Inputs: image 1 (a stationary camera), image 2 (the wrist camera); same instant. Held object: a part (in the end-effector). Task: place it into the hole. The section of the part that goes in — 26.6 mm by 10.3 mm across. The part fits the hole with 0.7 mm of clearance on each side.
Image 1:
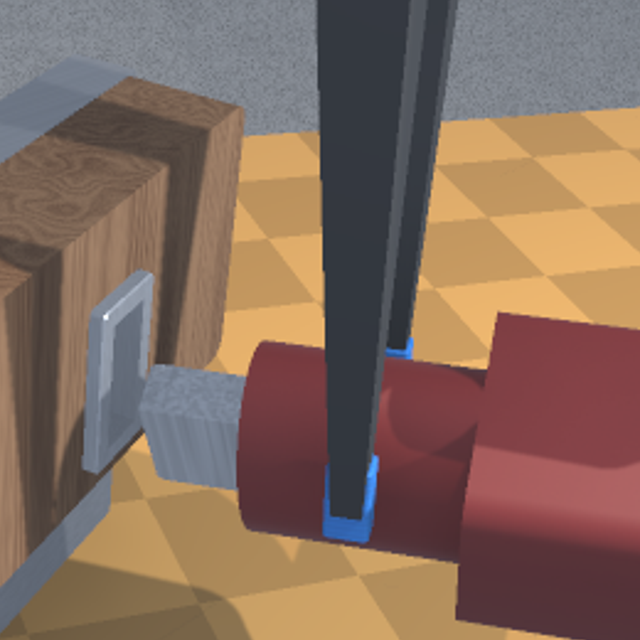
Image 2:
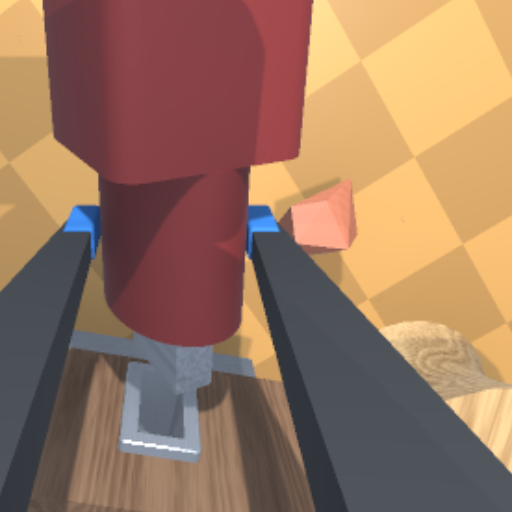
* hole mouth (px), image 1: x=125, y=375
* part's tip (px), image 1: x=154, y=422
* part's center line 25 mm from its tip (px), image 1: x=281, y=441
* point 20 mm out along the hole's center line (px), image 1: x=220, y=407
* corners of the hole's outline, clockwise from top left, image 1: x=114, y=326, x=143, y=299, x=135, y=420, x=107, y=449
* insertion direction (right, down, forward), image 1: [-0.90, -0.31, 0.30]
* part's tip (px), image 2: x=170, y=363
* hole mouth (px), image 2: x=161, y=401
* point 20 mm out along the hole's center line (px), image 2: x=175, y=335
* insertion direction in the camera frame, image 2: [-0.19, 0.93, 0.32]
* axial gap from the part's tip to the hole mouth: 7 mm
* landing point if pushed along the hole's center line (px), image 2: x=165, y=386
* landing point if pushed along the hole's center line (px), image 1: x=120, y=410
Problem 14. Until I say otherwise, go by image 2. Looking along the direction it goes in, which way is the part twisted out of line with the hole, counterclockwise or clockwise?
It's twisted 27° counterclockwise out of line.
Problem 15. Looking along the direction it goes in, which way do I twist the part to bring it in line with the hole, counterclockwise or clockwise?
Twist it 27° clockwise.
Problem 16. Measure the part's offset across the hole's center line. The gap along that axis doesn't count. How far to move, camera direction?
8 mm toward the camera.
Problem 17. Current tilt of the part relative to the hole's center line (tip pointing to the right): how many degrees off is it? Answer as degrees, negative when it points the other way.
10
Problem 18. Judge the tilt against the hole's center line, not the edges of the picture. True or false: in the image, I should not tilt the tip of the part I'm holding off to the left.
False
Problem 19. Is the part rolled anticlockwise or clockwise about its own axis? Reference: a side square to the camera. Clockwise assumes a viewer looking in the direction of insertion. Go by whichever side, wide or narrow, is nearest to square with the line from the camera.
anticlockwise
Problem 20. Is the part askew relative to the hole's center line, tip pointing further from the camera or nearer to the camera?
further
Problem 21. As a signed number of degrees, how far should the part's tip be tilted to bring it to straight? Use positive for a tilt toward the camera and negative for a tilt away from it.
+6°
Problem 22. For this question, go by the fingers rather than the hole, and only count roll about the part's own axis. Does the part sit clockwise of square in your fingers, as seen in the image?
No
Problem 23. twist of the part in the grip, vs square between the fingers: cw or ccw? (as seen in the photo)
ccw
